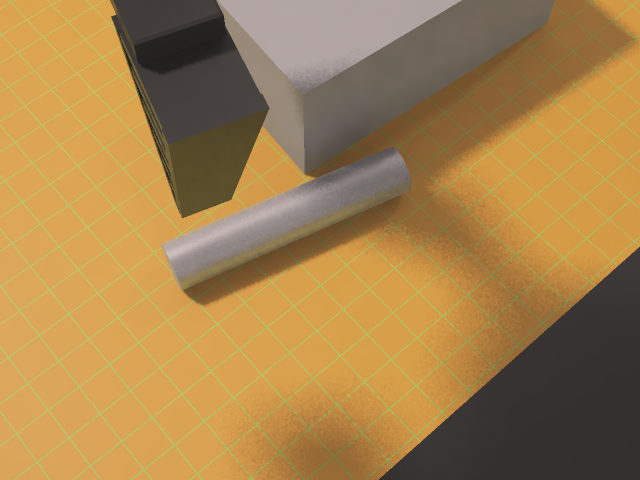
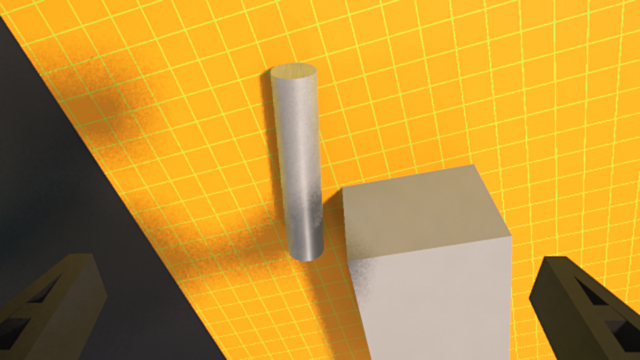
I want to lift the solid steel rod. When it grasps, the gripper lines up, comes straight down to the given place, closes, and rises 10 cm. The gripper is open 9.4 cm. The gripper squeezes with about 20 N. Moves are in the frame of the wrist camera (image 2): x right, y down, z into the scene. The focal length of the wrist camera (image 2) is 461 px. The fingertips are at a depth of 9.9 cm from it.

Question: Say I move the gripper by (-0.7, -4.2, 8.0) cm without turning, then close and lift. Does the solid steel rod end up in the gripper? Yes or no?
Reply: No

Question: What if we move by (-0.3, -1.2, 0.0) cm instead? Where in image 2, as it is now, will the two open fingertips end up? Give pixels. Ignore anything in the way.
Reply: (84, 222) and (520, 224)

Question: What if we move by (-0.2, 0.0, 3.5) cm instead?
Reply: (152, 250) and (474, 252)

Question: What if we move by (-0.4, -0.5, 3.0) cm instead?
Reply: (139, 233) and (472, 235)

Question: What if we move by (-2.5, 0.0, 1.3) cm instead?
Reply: (20, 265) and (407, 266)

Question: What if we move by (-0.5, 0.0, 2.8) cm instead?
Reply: (131, 254) and (471, 256)
